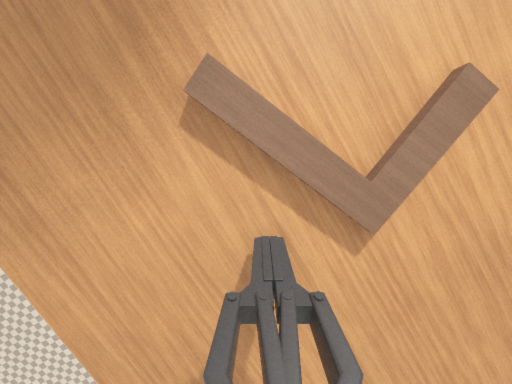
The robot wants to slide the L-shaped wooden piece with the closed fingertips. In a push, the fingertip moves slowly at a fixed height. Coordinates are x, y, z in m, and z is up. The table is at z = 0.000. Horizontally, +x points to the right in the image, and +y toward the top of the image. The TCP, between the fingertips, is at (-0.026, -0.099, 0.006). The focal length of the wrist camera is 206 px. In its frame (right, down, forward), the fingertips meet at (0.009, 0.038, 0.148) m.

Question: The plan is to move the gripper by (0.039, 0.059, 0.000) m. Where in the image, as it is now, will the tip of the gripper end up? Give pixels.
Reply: (327, 161)

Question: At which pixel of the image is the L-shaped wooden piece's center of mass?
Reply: (342, 145)

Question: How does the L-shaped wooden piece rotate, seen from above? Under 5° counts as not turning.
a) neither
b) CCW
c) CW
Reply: a

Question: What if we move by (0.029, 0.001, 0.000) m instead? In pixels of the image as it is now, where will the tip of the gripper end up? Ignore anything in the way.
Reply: (309, 243)
